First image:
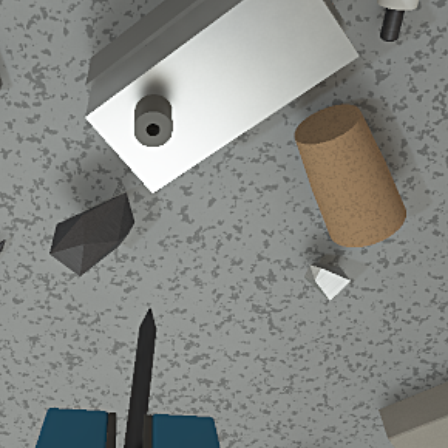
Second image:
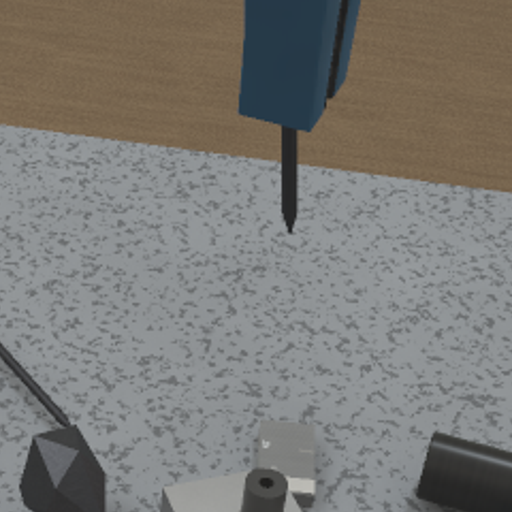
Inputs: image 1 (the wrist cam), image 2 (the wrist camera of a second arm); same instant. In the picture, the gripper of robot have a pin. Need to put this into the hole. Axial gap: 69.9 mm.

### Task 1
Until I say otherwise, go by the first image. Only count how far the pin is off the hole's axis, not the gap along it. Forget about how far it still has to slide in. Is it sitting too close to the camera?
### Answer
No

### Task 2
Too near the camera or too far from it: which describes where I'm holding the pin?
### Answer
Too far from it.

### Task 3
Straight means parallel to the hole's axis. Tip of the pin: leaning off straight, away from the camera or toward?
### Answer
Toward

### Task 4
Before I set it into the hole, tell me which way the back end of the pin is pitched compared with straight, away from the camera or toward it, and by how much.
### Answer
Away from the camera by 9°

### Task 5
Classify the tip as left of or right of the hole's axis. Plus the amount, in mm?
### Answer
right, 0.3 mm

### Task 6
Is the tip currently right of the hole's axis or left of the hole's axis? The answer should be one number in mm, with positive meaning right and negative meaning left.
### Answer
0.3
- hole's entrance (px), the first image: (153, 129)
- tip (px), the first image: (150, 308)
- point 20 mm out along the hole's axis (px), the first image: (152, 166)
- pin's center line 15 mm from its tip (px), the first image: (142, 373)
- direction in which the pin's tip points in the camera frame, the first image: [0.13, -0.67, 0.73]
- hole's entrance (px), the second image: (266, 482)
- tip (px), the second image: (290, 233)
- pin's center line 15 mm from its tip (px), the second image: (289, 166)
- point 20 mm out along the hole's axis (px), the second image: (276, 419)
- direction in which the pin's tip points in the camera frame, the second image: [0.04, 0.84, 0.53]
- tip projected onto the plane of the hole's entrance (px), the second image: (252, 479)
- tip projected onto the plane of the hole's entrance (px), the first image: (153, 141)

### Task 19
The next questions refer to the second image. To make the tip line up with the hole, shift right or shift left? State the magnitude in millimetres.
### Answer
right, 3.4 mm

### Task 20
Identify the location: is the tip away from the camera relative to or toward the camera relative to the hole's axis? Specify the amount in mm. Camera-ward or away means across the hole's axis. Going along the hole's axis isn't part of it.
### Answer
away, 0.4 mm
